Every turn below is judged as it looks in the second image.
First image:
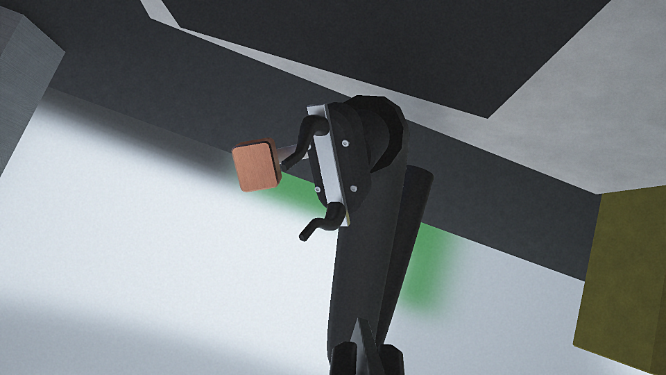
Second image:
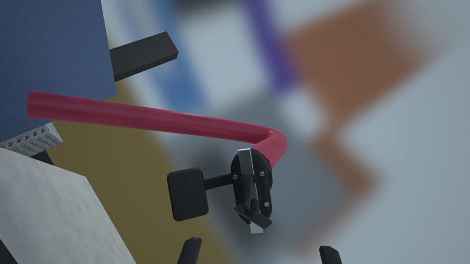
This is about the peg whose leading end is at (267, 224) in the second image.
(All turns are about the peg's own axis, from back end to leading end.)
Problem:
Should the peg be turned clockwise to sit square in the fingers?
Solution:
Yes
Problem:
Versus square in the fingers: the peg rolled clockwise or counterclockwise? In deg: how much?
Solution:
Counterclockwise, 17°
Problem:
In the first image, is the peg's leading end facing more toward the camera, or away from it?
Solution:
Away
